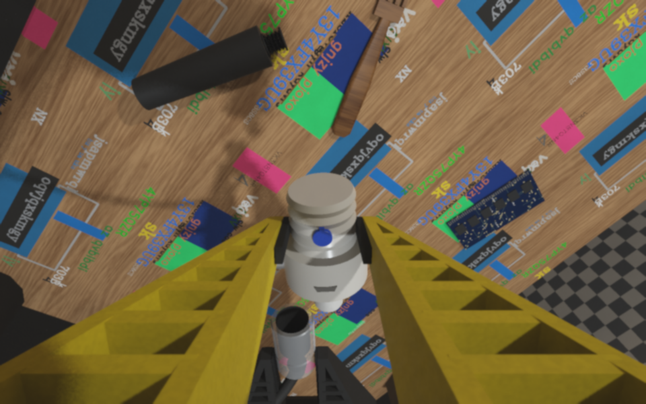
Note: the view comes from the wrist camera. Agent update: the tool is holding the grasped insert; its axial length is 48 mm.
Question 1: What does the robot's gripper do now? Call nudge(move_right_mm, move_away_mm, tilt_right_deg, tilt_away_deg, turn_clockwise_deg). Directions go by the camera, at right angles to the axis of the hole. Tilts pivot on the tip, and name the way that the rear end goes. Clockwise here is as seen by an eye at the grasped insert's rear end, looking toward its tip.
nudge(-13.3, -3.9, 2, -2, 0)
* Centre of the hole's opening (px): [292, 319]
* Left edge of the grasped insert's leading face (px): [316, 303]
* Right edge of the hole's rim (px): [308, 317]
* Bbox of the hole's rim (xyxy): [275, 306, 308, 333]
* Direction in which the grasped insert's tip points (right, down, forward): [0.06, 0.84, 0.55]
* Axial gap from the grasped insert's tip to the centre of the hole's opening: 2.8 mm
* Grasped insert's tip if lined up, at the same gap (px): [291, 314]
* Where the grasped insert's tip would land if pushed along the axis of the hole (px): [328, 307]
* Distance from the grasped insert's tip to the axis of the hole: 13.8 mm
